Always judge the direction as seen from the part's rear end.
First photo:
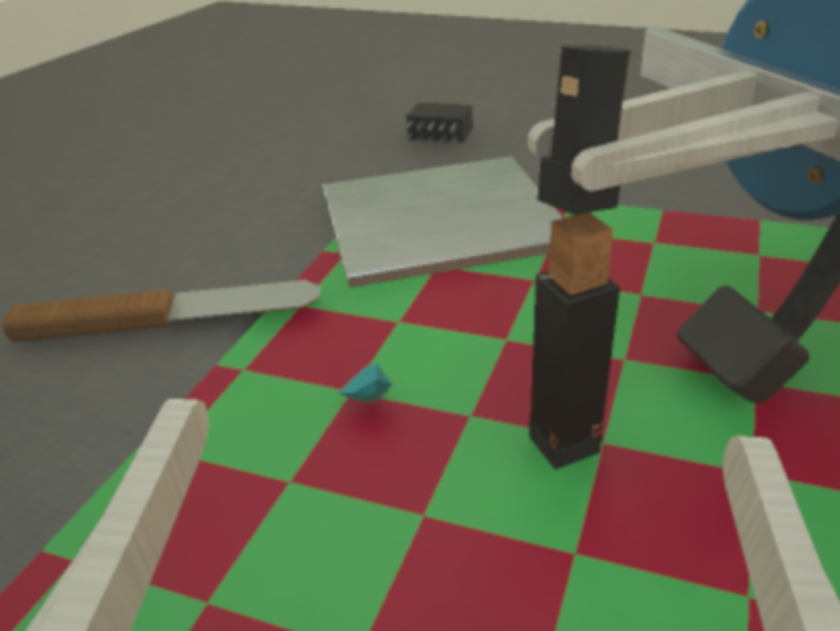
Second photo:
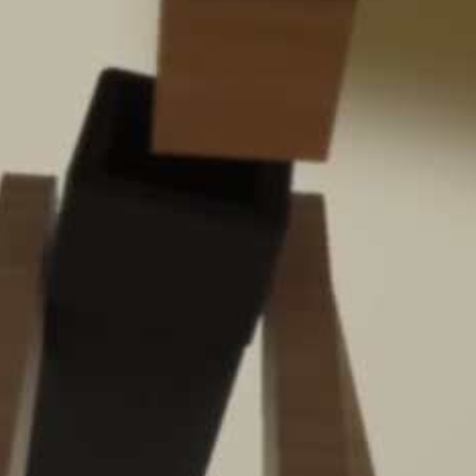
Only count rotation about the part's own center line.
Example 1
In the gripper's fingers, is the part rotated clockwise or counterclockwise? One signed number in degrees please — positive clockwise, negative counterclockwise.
-5.6
